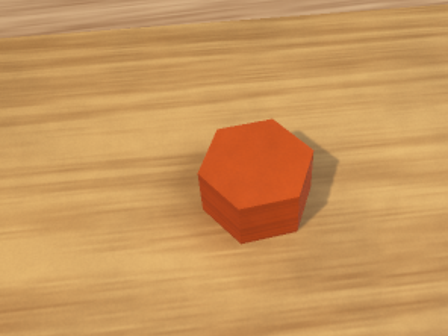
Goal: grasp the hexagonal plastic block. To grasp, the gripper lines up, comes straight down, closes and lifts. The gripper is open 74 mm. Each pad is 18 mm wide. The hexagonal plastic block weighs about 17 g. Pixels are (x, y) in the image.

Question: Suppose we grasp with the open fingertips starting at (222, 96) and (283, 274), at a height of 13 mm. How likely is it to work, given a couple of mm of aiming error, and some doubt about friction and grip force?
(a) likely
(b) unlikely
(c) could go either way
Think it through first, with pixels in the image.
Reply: Way in: clear.
The fingers overlap it by 7 mm from their tips.
Width at the pads: 32 mm
Once gripped, the pads press on it head-on.
Weight: about 17 g
Center of mass: (257, 180), 3 mm horizontally from the middle of where it's gripped
The pads can hold that.
Answer: a
